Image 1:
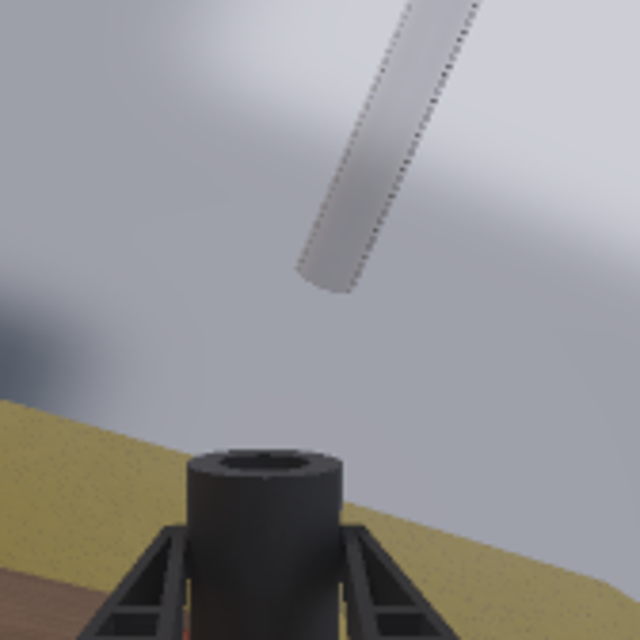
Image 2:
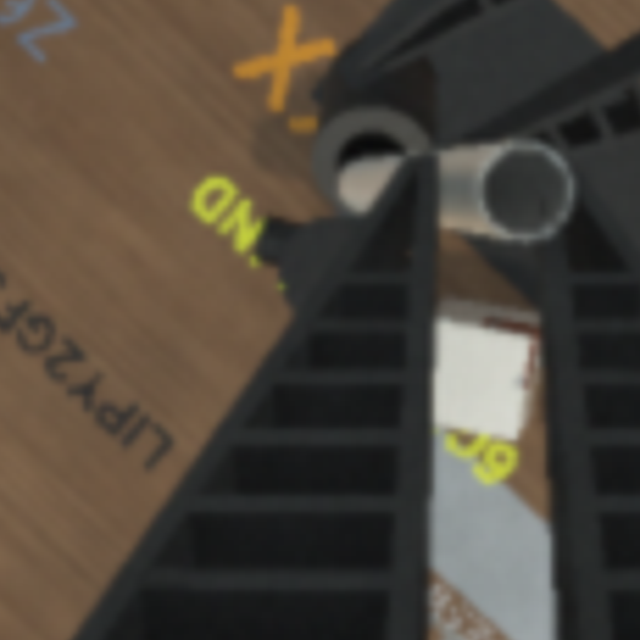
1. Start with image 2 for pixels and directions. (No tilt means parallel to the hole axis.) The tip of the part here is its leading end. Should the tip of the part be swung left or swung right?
It should be swung right.
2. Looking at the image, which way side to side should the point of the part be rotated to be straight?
Right
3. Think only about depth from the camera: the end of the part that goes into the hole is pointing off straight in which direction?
Away from the camera
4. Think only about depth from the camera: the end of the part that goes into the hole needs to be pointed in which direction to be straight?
Toward the camera
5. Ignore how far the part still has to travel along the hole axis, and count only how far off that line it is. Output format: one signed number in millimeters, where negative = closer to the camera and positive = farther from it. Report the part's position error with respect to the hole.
-9.1
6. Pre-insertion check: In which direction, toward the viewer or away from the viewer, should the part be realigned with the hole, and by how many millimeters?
Away from the viewer, 9.1 mm
